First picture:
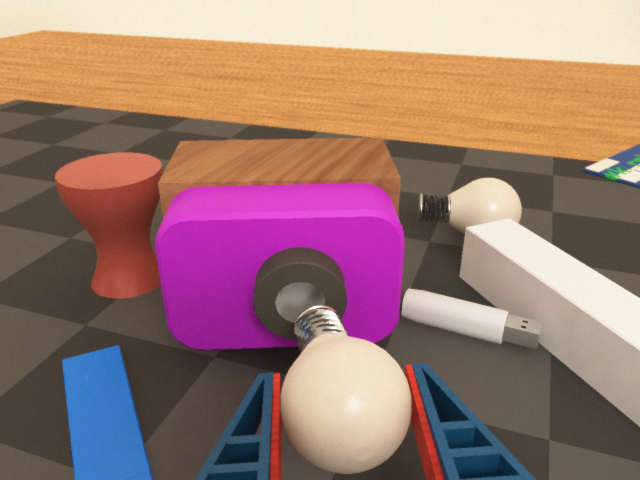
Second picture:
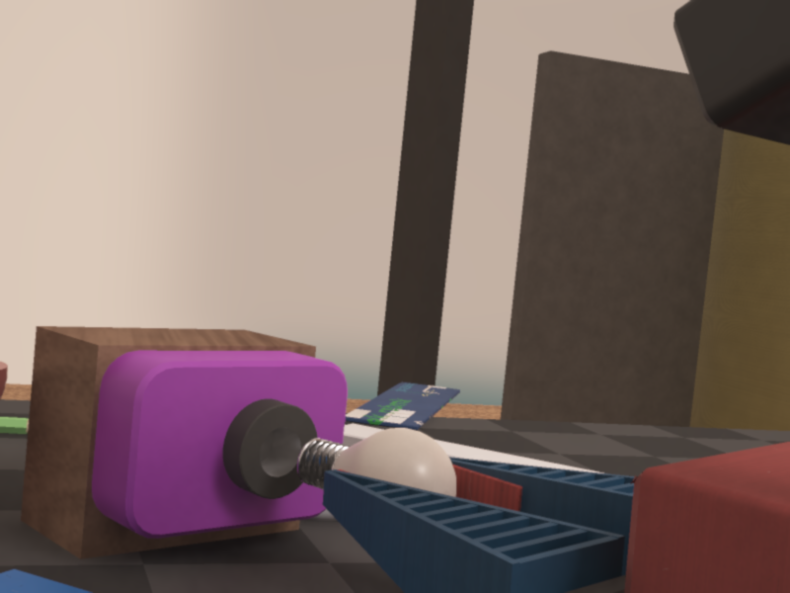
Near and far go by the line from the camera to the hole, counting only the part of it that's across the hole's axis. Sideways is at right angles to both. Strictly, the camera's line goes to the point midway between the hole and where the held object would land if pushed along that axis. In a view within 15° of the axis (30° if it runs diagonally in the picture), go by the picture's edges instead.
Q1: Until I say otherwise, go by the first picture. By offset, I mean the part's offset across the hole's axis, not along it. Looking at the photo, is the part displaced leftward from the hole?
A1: No
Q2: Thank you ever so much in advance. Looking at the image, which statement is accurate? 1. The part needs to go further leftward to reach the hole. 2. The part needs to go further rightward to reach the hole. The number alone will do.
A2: 1
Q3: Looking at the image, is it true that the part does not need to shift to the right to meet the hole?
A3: Yes
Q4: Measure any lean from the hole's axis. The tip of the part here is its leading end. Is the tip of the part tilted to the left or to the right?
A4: The tip is tilted to the left.
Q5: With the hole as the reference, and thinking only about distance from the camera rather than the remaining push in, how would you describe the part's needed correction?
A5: Closer to the camera
